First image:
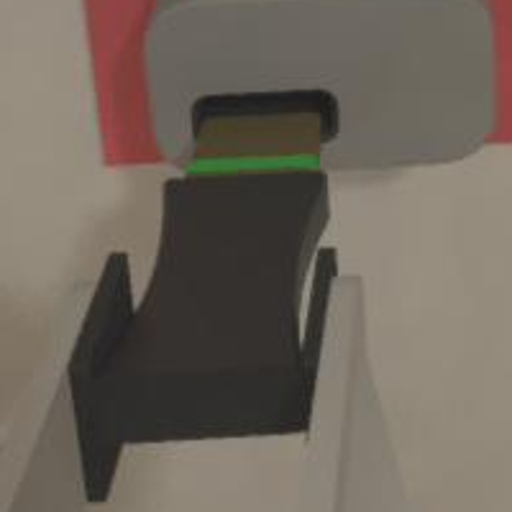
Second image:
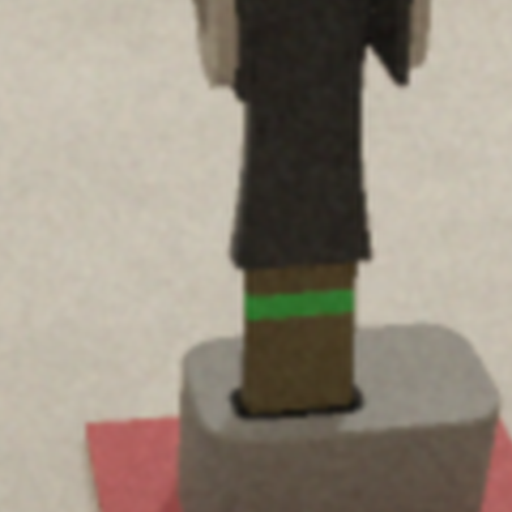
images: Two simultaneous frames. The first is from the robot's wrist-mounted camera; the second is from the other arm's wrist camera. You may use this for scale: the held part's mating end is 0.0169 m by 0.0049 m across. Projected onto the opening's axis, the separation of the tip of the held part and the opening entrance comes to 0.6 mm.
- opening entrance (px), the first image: (265,119)
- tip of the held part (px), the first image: (263,130)
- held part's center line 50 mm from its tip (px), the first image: (224,299)
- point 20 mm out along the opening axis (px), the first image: (255,199)
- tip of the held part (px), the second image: (296,402)
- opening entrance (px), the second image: (297,399)
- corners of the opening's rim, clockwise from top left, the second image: (232,391), (350,381), (362,408), (241,418)
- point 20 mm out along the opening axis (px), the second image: (306,291)
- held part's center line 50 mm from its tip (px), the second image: (303,90)
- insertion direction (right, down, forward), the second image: [-0.01, 0.86, 0.51]
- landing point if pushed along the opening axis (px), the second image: (296,405)
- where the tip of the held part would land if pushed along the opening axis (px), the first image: (263,128)
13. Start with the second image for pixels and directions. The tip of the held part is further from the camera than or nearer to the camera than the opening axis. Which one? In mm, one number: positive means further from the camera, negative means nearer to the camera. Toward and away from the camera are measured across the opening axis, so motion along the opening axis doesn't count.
-1.4
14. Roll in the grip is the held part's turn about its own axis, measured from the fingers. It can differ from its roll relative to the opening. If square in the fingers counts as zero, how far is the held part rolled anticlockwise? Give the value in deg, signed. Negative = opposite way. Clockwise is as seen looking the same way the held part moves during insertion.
+0.6
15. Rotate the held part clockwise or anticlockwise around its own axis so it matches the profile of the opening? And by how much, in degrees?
0.0 deg
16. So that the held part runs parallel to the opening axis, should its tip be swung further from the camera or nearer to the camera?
further
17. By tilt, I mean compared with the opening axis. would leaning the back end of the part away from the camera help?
no
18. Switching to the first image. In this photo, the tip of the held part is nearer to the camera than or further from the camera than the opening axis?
further
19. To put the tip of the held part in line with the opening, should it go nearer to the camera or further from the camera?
nearer
